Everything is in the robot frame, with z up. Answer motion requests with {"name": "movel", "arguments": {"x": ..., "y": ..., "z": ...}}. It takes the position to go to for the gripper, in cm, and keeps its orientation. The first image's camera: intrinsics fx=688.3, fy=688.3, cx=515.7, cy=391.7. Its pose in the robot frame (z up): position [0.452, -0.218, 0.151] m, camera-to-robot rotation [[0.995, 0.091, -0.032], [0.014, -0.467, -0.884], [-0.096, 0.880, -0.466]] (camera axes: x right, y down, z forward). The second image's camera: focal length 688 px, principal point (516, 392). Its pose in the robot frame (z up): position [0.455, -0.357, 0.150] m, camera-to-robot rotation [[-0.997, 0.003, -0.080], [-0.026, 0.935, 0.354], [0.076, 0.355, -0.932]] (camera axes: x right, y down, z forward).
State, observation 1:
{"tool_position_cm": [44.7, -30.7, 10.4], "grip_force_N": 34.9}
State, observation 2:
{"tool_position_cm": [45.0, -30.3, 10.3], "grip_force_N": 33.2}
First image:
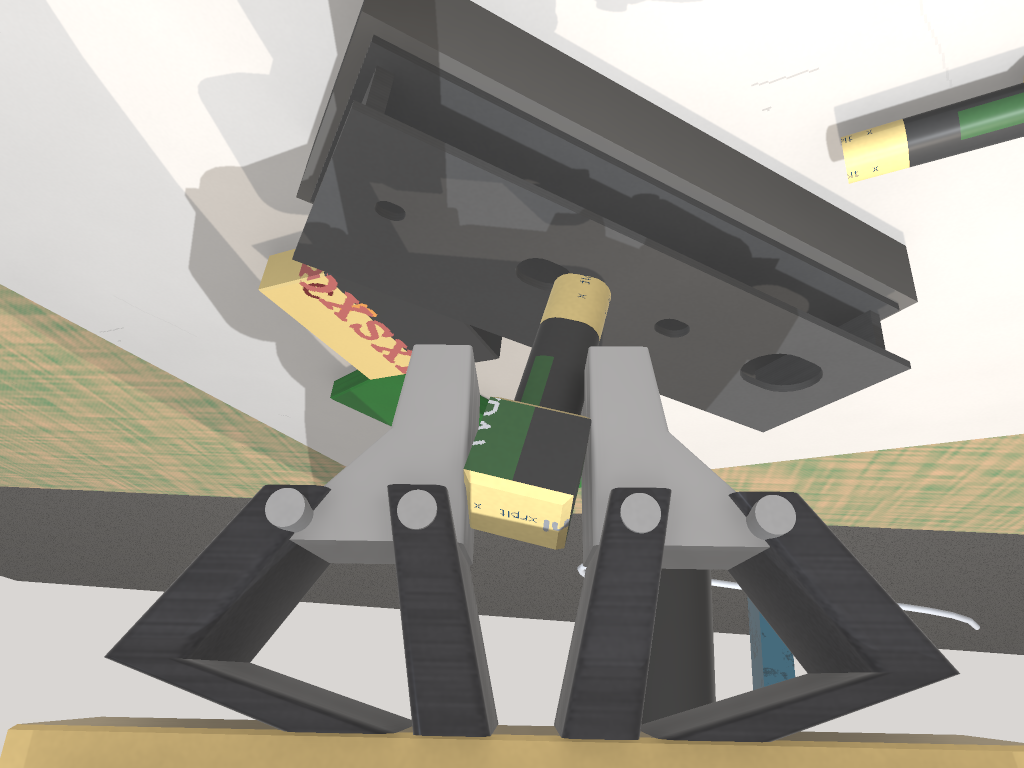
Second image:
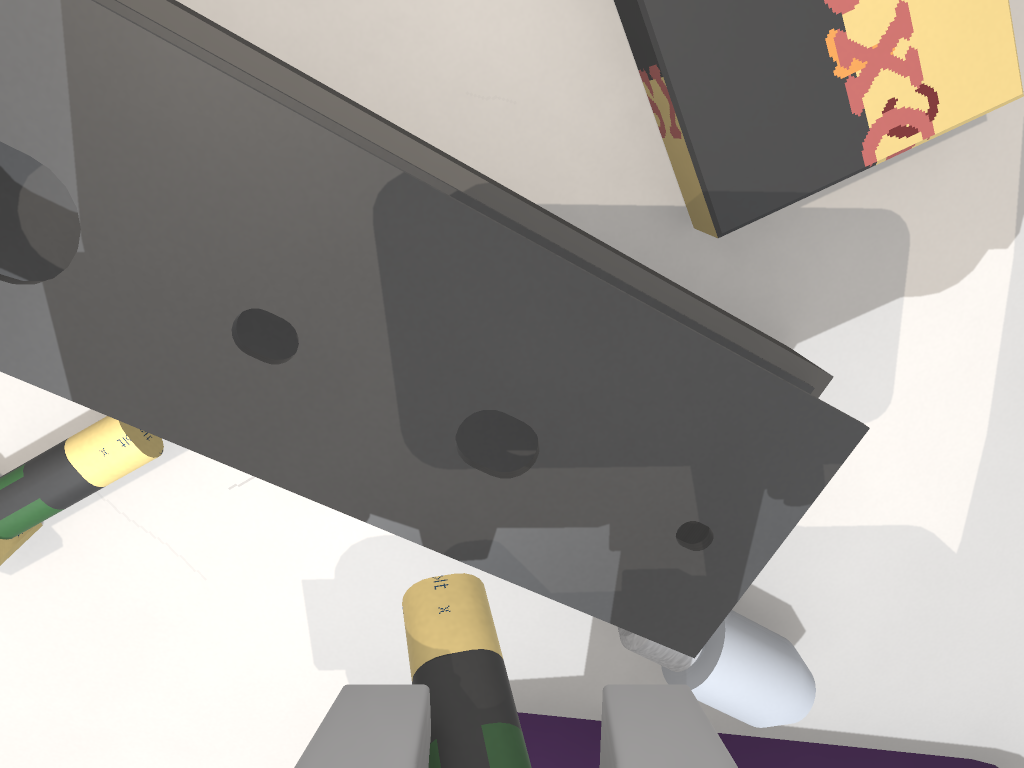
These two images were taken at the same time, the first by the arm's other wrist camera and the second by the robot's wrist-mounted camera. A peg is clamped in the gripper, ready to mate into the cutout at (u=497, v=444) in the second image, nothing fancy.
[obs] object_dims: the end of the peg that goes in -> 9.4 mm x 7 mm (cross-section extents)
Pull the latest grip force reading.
33.2 N
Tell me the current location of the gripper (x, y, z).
[45.0, -30.3, 10.3]
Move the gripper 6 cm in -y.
{"name": "movel", "arguments": {"x": 45.0, "y": -36.3, "z": 10.3}}
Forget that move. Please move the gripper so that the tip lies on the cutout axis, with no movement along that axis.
{"name": "movel", "arguments": {"x": 44.4, "y": -31.6, "z": 10.3}}
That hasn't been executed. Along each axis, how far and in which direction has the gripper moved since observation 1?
[0.3, 0.4, -0.1]
